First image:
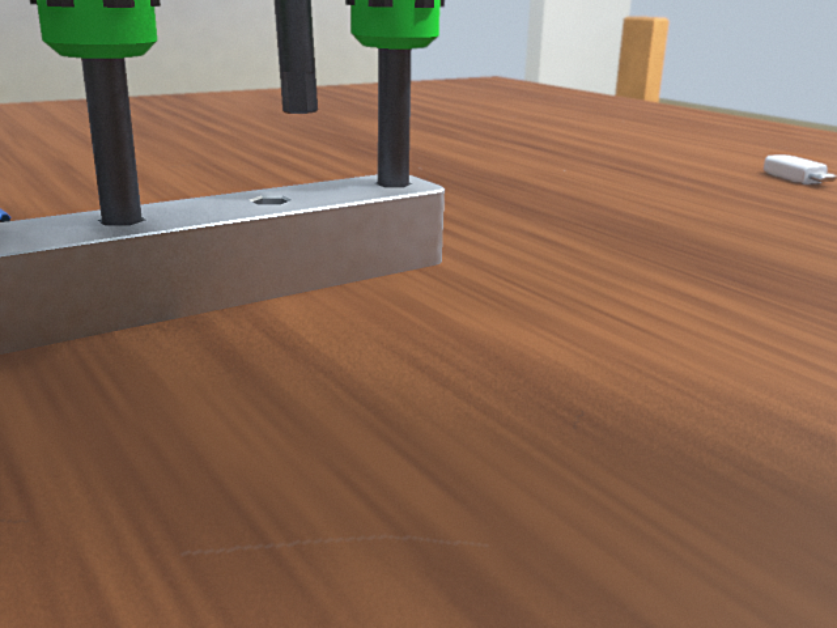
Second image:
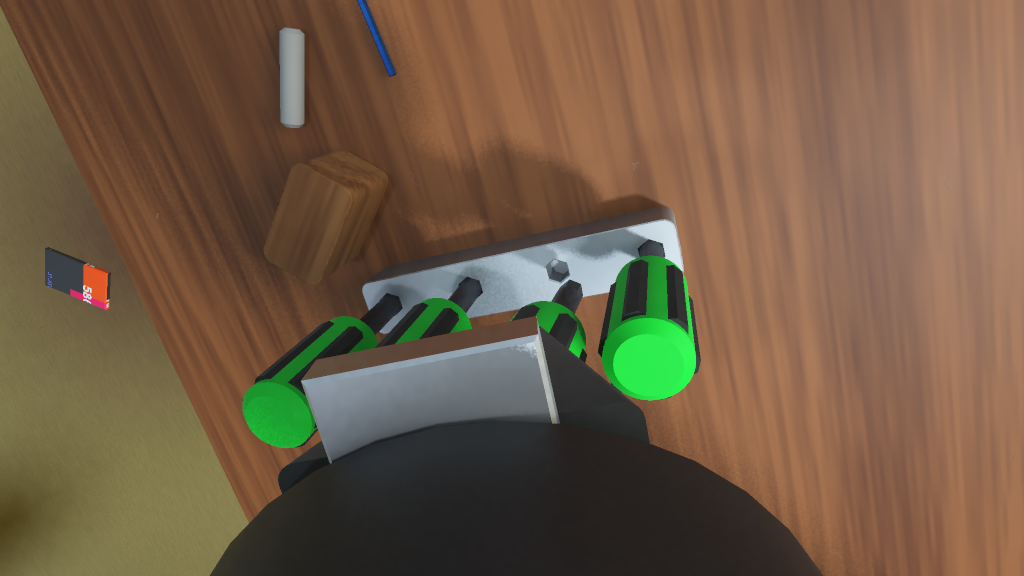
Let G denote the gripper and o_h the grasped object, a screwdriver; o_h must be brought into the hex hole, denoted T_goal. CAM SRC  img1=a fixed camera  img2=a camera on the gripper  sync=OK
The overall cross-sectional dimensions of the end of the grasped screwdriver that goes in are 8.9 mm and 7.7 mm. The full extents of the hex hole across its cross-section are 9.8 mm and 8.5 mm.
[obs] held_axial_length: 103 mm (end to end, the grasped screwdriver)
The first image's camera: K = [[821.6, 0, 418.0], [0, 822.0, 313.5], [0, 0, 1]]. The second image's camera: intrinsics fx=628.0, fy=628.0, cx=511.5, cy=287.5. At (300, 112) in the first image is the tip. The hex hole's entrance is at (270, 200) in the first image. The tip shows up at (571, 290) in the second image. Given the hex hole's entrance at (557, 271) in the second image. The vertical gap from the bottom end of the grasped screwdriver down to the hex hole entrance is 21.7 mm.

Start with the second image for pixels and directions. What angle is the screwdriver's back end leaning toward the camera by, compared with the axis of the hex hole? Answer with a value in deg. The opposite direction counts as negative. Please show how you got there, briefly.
If it were straight, the screwdriver would be seen about 22° from end-on
It's seen about 18° from end-on
Its back end leans 22 - 18 = 4° toward the camera, so its tip points away from the camera
Final answer: 4

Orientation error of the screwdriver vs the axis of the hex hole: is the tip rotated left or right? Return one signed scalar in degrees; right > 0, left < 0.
3

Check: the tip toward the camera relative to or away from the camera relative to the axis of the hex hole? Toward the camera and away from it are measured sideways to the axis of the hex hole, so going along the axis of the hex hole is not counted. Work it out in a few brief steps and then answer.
The second image: tip at (571, 290), hex hole at (557, 271)
The first image: tip at (300, 112), hex hole at (270, 200)
Let g be the gap along the axis, d the offset away from the second image's camera, and s the offset to the right in the second image
s ≈ 7.9 mm
In the second image it looks 4.3 mm out along the axis: 0.36 g + 0.93 d - 0.04 s = 4.3
In the first image it looks 21.5 mm out along the axis: 0.97 g - 0.25 d - 0.04 s = 21.5
Solving: g = 21.6 mm, d = -3.4 mm
Final answer: toward
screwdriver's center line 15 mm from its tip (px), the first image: (296, 49)
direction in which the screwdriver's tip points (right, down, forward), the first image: [0.03, 0.95, 0.32]
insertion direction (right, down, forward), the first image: [-0.02, 0.92, 0.38]
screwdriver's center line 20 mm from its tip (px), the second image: (563, 307)
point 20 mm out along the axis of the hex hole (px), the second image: (549, 289)
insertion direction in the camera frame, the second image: [0.21, -0.35, 0.91]
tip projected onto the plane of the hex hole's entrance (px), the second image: (578, 271)
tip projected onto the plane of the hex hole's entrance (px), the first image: (303, 197)

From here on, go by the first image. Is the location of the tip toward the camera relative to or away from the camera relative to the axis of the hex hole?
away

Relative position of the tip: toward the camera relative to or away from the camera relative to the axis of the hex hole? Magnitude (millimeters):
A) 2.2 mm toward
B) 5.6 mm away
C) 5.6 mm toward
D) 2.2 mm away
D
